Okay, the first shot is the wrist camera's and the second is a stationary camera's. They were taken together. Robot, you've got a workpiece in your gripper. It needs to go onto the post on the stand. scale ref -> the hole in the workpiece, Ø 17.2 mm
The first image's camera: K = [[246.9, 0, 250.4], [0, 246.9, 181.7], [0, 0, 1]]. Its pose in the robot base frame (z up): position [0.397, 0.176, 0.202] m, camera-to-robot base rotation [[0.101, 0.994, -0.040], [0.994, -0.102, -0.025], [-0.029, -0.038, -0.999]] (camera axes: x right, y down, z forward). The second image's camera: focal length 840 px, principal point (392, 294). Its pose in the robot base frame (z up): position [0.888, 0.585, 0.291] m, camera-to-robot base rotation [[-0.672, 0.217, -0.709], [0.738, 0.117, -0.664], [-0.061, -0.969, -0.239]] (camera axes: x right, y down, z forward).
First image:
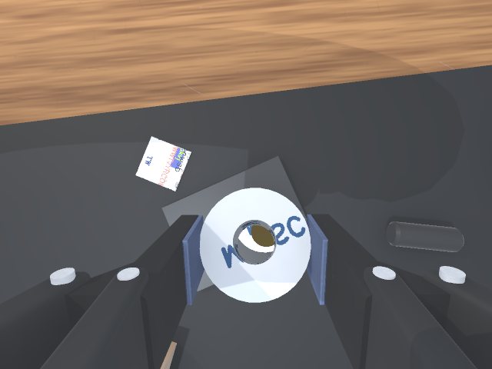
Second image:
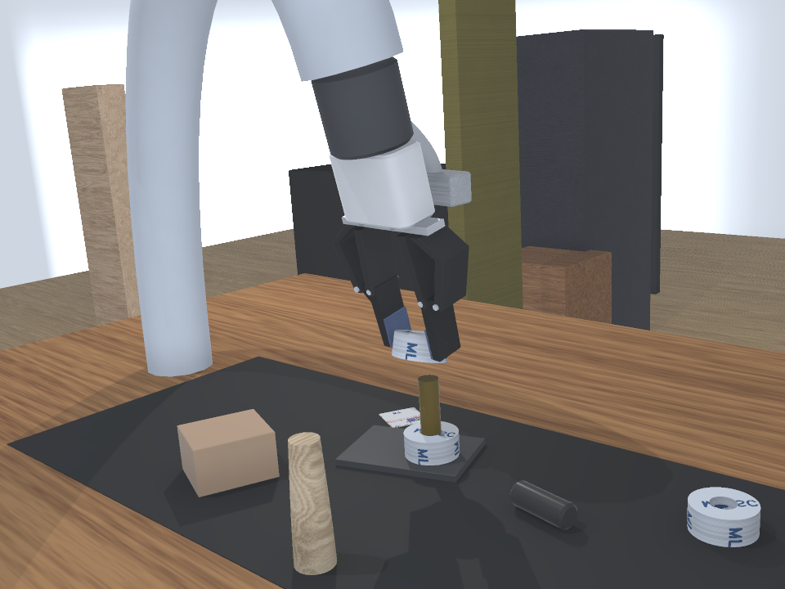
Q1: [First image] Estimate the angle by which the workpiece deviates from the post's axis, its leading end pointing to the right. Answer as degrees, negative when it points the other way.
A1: 1
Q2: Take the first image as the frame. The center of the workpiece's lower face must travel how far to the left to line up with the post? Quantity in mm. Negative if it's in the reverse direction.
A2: -5.4
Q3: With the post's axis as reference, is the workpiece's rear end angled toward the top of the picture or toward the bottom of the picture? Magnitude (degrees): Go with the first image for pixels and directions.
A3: 14° up
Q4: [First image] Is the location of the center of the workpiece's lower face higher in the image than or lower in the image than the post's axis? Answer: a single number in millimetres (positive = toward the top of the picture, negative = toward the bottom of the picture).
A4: -3.0
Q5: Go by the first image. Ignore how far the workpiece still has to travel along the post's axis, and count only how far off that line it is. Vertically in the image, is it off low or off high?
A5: Low
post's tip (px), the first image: (266, 231)
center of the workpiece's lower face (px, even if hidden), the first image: (255, 243)
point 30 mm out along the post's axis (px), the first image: (268, 243)
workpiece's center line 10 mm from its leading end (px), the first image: (255, 242)
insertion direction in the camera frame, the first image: [0.03, 0.04, 1.00]
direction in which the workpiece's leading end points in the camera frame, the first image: [0.04, 0.28, 0.96]
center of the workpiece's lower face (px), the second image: (419, 358)
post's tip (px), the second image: (428, 378)
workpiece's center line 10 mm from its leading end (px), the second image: (421, 345)
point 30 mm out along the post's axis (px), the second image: (426, 341)
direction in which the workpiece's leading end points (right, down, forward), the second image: [-0.11, 0.99, 0.06]
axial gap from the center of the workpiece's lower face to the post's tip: 16.3 mm
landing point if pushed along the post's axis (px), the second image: (420, 377)
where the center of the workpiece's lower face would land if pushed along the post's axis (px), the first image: (256, 237)
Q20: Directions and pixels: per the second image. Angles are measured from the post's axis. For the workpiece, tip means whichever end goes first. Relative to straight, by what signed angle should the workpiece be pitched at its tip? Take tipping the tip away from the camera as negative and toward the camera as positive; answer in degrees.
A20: -10°
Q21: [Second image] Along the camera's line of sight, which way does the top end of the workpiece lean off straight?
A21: Away from the camera
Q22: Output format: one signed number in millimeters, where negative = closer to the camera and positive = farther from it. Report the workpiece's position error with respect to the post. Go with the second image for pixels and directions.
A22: 1.9
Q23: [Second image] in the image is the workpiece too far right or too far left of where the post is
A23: too far left
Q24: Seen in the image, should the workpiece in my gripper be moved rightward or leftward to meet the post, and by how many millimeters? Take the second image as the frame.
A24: Rightward, 5.9 mm
